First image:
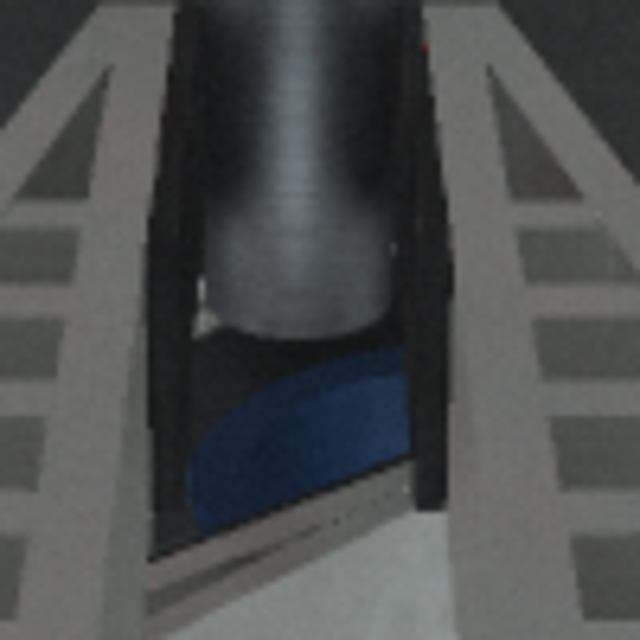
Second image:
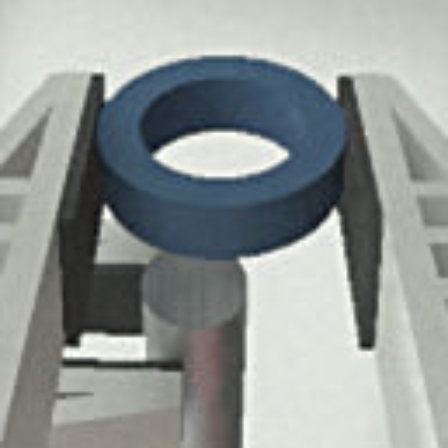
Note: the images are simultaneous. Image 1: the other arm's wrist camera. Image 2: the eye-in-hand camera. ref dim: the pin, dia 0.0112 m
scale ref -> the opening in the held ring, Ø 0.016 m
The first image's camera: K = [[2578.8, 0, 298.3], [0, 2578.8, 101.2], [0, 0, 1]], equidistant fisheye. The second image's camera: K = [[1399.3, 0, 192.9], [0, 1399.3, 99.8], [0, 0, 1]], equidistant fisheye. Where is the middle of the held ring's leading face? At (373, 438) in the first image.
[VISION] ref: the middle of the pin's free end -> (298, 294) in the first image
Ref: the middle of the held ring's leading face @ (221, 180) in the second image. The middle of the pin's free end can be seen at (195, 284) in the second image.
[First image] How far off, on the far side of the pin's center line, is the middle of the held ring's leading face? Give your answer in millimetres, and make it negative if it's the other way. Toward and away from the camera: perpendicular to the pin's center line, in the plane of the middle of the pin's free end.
2.8

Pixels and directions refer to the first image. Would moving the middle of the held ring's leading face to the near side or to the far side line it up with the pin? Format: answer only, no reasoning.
near side

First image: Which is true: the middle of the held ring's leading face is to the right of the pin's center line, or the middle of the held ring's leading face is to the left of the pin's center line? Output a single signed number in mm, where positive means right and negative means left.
4.6
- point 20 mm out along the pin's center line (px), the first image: (298, 575)
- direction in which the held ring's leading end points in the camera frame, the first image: [-0.21, -0.91, -0.37]
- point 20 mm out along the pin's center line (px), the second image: (192, 162)
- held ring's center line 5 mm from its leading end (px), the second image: (221, 140)
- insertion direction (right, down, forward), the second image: [0.01, 0.67, 0.74]
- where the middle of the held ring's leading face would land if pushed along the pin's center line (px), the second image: (221, 248)
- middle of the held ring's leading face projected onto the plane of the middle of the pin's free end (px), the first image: (375, 274)

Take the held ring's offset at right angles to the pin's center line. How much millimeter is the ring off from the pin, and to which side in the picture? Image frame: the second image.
2.8 mm to the right

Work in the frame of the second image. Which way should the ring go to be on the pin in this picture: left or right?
left
